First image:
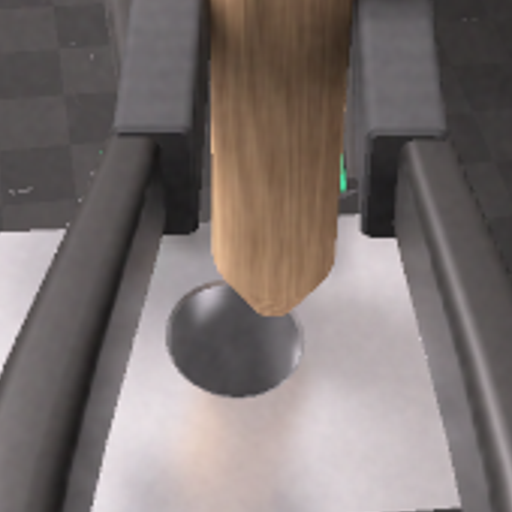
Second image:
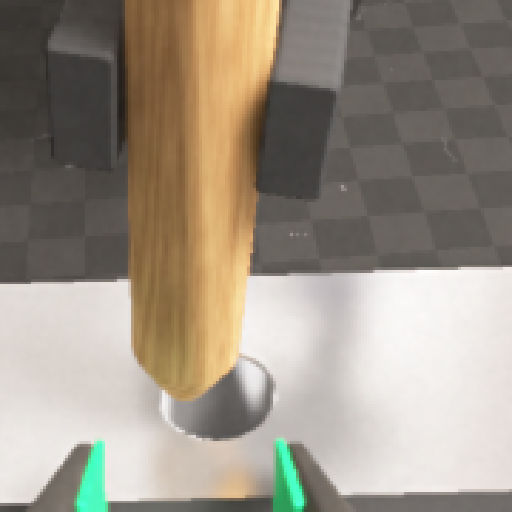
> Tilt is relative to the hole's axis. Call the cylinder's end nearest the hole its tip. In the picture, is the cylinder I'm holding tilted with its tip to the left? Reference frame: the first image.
No

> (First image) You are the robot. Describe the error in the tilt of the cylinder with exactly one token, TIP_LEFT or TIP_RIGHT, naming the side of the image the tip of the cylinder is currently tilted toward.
TIP_RIGHT

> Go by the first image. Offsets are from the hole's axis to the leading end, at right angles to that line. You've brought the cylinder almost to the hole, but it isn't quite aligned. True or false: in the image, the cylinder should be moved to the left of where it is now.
True

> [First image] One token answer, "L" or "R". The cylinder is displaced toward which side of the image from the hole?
R

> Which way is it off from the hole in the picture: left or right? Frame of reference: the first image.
Right

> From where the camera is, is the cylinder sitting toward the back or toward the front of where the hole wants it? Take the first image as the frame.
back
